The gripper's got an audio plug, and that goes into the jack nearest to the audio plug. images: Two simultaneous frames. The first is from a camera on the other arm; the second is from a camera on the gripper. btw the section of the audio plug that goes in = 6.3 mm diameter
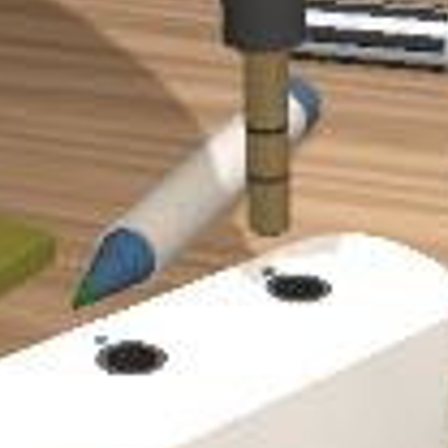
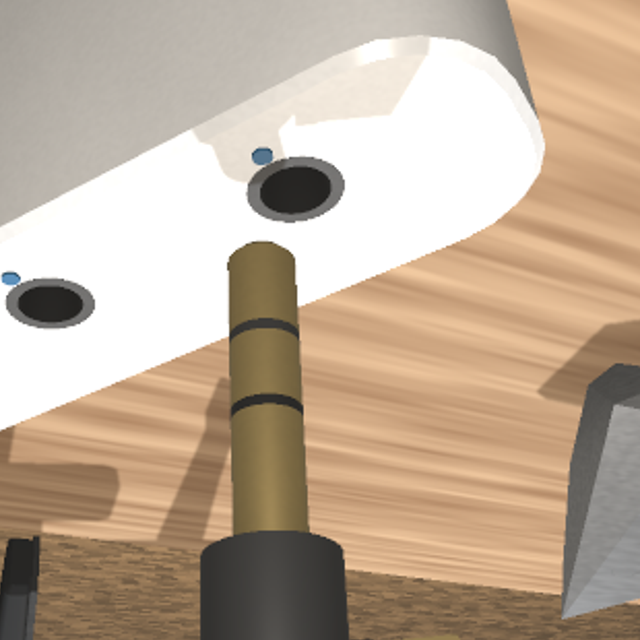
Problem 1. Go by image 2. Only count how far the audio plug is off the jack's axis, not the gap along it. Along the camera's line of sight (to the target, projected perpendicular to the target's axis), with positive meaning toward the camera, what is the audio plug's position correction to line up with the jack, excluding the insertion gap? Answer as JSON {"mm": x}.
{"mm": -2}
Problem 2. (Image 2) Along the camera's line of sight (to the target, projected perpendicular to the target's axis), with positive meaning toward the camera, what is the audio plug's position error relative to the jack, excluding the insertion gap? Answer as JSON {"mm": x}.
{"mm": 2}
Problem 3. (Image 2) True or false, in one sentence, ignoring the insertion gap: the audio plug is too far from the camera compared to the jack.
False, it is not too far from the camera.
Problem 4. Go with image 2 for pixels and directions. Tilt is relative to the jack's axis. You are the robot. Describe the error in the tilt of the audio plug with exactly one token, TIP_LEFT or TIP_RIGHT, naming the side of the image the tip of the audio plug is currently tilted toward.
TIP_RIGHT
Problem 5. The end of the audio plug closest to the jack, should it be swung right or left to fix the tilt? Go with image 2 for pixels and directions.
It should be swung left.
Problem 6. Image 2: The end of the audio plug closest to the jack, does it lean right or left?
It leans right.
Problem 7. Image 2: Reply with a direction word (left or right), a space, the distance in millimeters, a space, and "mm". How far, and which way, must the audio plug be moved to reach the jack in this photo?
right 4 mm
